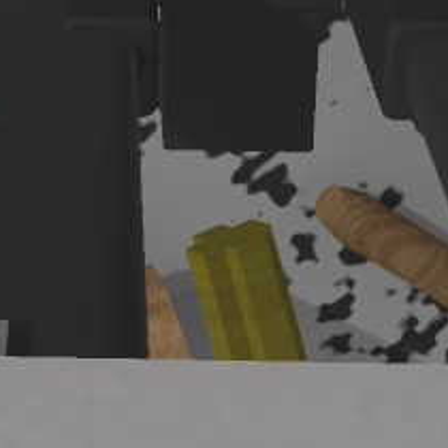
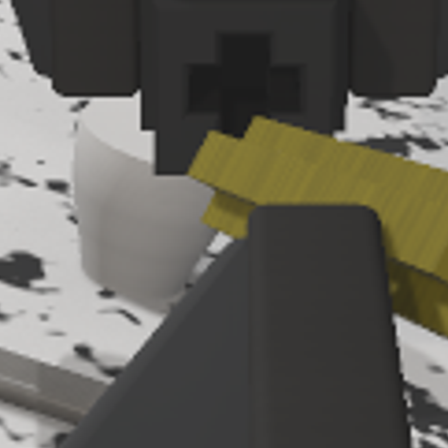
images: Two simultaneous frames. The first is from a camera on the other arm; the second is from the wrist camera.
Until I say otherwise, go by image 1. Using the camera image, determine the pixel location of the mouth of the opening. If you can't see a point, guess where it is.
(231, 118)
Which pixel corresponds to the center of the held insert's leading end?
(227, 236)
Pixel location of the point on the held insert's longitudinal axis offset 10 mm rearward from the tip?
(254, 334)
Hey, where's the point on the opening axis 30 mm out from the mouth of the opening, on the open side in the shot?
(221, 393)
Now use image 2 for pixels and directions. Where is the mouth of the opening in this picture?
(244, 91)
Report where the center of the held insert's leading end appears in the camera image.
(248, 180)
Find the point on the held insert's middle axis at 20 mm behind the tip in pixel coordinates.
(341, 214)
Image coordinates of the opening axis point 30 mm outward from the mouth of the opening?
(246, 247)
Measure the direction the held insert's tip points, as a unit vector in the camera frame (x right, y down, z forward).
[-0.23, -0.11, 0.97]
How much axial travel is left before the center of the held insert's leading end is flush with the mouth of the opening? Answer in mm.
13 mm
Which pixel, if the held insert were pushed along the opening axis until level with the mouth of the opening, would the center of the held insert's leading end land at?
(247, 114)
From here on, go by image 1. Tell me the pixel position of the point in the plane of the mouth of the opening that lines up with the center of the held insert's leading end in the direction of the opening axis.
(232, 110)
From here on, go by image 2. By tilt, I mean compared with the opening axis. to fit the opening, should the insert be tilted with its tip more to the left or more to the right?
right
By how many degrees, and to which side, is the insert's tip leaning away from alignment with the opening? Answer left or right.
16.0 degrees, left
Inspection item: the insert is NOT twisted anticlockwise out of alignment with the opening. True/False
True
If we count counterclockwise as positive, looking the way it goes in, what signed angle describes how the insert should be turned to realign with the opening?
30.9°
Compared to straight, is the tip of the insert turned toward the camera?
No
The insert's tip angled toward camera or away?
away
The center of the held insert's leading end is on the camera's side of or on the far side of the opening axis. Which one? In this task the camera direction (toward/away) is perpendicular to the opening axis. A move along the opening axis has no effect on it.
far side
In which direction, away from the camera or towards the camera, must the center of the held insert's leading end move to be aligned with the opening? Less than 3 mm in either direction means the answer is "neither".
neither
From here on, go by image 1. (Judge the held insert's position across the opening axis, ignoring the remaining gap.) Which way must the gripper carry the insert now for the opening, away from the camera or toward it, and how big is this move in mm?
Toward the camera, 2 mm.
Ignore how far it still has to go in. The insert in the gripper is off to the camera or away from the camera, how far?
Away from the camera, 2 mm.
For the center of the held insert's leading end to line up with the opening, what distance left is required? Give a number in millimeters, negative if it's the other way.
0
